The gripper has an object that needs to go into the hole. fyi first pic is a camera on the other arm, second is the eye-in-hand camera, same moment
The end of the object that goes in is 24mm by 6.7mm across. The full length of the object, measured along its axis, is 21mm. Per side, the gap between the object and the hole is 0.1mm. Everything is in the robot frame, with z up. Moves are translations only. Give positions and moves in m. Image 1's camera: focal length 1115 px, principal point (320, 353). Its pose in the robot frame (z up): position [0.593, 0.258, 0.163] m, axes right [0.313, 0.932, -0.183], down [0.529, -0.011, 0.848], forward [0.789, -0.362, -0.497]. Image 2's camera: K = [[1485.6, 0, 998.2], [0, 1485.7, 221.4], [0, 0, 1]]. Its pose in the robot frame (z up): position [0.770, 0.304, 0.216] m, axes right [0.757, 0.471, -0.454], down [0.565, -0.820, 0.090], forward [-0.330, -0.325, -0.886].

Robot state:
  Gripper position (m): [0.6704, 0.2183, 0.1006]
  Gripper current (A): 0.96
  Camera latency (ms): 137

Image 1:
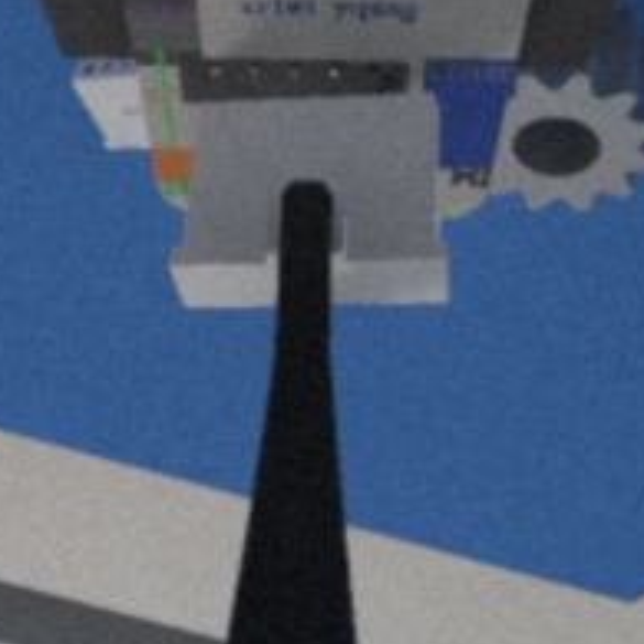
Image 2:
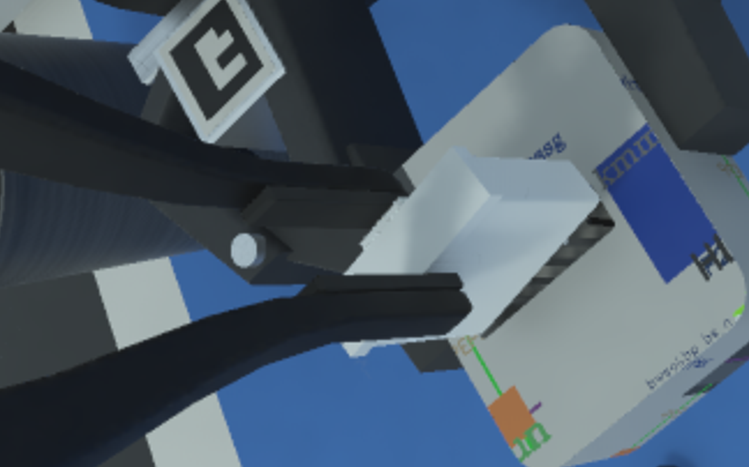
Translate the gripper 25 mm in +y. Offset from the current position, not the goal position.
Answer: [0.0000, 0.0250, 0.0000]
